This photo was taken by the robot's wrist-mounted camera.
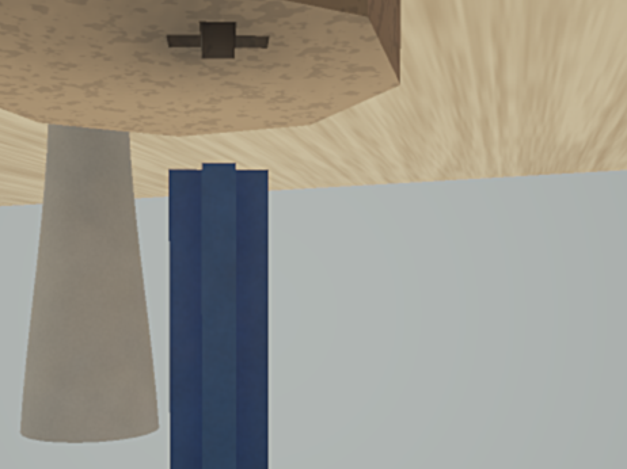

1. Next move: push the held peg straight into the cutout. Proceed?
Yes. It's lined up and straight, so push it straight in.

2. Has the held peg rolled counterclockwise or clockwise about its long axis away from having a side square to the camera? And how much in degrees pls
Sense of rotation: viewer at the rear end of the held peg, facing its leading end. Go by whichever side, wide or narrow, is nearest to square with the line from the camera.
0 deg

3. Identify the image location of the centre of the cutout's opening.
(218, 41)

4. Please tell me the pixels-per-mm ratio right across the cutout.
7.2

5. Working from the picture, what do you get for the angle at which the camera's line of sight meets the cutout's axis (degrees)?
70

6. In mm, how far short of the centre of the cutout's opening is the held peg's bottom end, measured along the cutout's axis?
18 mm

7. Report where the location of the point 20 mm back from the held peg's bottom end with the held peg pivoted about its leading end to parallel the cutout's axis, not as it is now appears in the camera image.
(219, 315)

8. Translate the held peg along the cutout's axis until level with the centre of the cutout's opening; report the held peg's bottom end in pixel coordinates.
(218, 41)
